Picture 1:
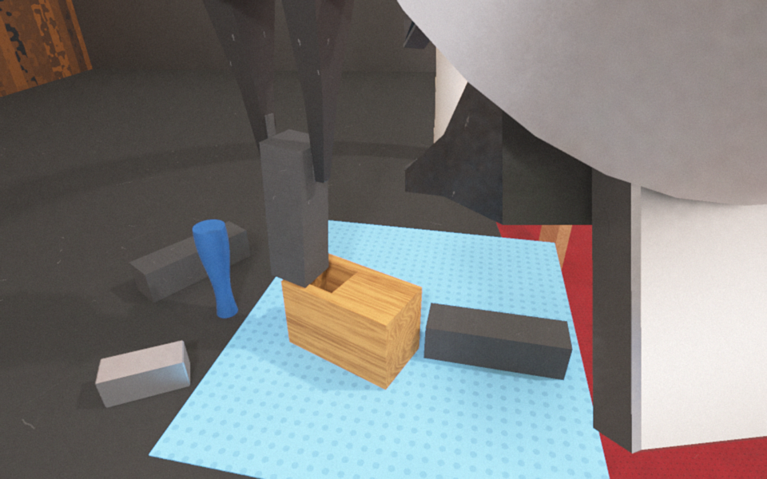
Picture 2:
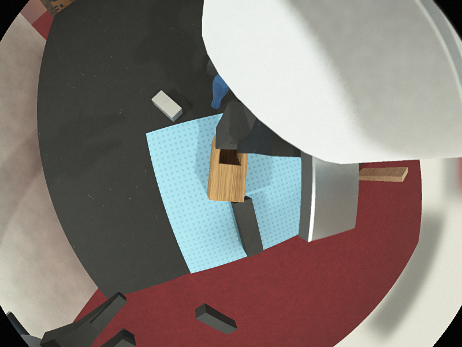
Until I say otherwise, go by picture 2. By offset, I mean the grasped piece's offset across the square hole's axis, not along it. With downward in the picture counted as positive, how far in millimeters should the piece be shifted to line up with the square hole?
+20 mm

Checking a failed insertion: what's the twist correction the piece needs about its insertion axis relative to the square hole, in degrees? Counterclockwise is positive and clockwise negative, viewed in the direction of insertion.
-5°

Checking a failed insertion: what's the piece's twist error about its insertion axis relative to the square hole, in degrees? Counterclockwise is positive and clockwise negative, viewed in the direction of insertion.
5°

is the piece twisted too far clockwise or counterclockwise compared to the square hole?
counterclockwise

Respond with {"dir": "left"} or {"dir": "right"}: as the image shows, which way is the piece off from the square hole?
{"dir": "left"}

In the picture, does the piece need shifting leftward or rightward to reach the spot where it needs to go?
It needs shifting rightward.

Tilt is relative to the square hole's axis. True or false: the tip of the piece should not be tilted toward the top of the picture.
True
